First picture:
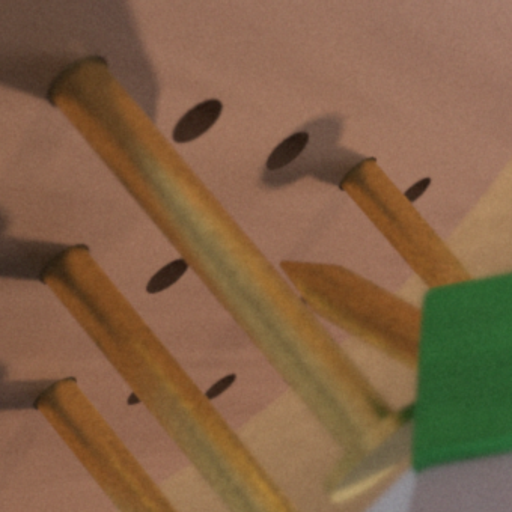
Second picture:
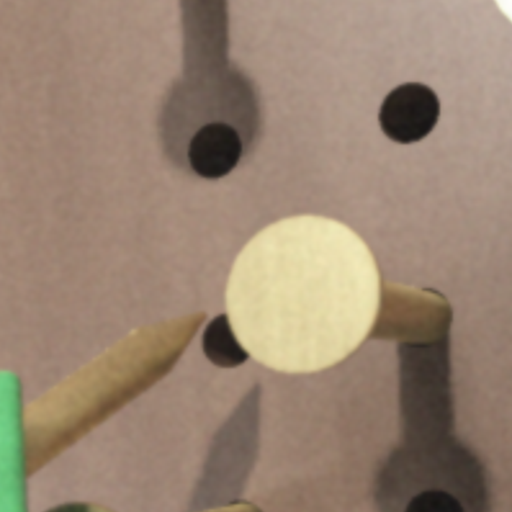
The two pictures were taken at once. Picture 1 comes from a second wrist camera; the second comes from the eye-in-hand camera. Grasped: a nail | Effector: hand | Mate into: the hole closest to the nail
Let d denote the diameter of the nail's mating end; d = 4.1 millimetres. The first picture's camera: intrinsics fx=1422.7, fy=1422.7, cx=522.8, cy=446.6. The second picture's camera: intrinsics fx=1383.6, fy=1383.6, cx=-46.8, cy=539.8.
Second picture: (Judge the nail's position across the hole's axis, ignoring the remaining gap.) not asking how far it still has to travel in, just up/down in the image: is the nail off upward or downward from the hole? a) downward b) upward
b
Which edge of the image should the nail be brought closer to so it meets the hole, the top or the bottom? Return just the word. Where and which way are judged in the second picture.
bottom
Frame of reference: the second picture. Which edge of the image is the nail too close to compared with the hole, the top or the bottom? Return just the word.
top
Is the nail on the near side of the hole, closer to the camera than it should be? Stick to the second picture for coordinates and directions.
Yes
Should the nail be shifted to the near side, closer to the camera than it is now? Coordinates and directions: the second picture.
No
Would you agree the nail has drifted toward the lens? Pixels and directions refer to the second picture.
Yes
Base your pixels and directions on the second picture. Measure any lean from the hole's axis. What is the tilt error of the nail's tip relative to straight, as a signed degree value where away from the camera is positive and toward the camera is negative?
-18°
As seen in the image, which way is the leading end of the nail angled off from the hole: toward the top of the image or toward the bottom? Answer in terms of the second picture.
top
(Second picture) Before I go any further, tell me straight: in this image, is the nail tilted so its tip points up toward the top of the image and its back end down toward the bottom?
Yes
